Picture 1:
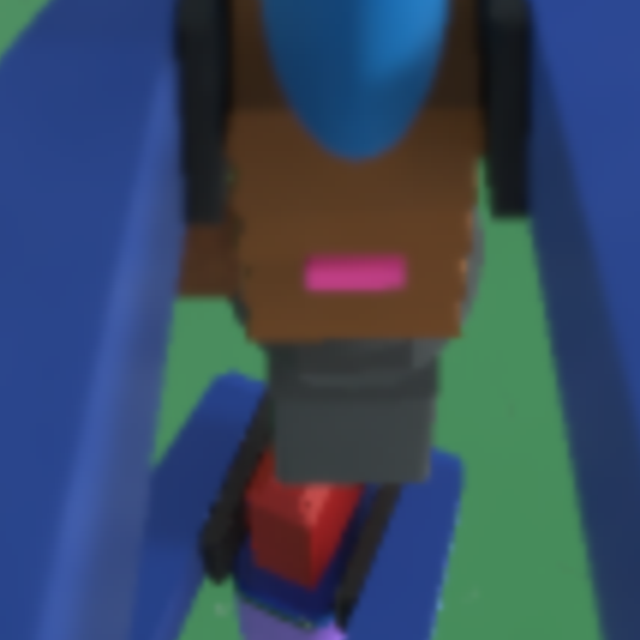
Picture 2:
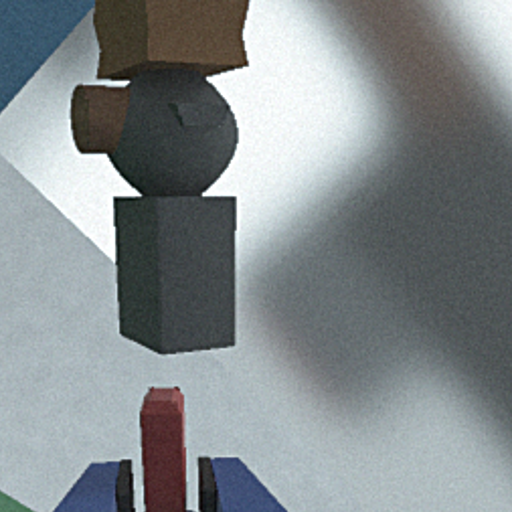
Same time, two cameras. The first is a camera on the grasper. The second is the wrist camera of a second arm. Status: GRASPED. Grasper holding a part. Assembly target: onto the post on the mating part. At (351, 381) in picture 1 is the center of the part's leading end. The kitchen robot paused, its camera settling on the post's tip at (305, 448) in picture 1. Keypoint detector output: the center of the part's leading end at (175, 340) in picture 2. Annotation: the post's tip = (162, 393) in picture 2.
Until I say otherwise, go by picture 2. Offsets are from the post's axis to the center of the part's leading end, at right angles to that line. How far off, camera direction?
5 mm too far from the camera.
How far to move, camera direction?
5 mm toward the camera.
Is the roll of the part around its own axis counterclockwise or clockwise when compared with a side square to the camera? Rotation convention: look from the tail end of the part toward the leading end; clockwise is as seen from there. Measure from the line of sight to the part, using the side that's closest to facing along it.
Counterclockwise
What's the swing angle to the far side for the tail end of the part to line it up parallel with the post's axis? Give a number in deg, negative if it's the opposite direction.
1.0
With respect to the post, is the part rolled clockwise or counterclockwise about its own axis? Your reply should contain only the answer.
Counterclockwise
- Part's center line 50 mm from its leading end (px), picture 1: (352, 132)
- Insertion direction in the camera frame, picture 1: [-0.05, 0.48, 0.87]
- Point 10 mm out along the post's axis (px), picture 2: (159, 331)
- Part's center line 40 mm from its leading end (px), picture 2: (168, 61)
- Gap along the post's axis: 8 mm
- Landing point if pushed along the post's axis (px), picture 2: (176, 386)
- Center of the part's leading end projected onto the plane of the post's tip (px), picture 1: (351, 411)
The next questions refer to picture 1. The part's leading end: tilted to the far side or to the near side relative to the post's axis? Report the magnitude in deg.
Far side, 1.1°
